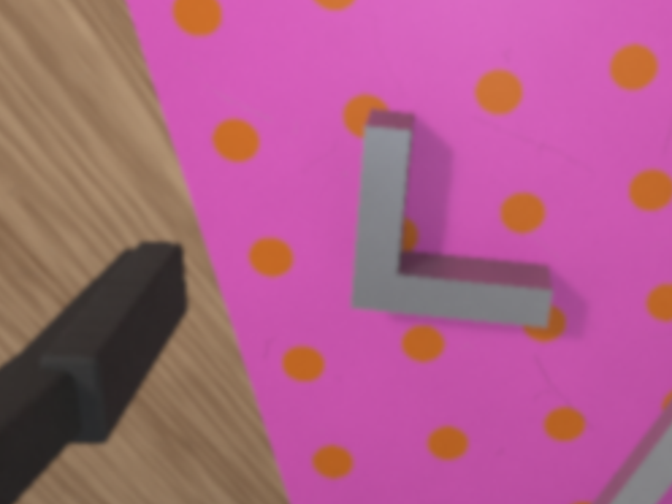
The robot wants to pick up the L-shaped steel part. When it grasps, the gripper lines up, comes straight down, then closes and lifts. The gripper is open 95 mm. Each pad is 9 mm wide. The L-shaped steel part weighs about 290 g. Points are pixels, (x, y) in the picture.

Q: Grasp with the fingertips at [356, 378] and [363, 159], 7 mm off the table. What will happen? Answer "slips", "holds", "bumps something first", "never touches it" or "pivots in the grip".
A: bumps something first
